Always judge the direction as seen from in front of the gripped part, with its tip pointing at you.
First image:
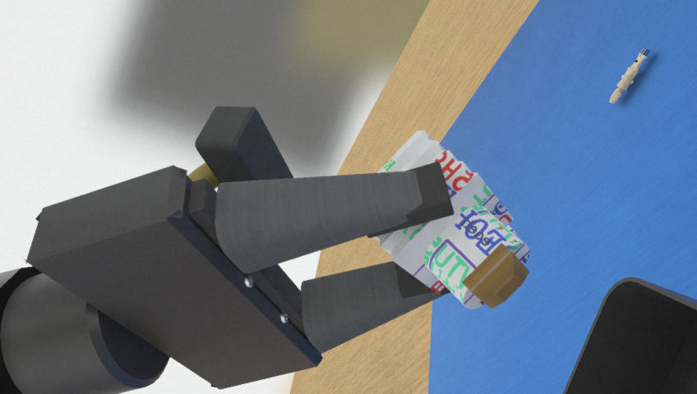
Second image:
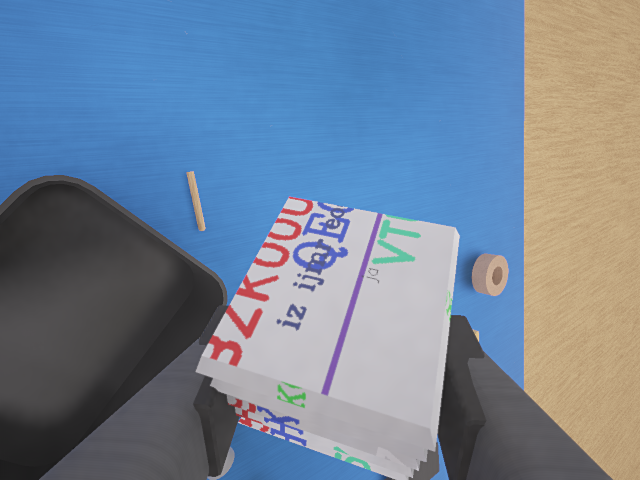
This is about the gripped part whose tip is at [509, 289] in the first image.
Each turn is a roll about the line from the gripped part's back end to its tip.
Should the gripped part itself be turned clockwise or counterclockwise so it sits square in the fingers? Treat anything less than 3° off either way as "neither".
Clockwise

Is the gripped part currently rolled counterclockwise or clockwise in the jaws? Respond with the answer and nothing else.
Counterclockwise
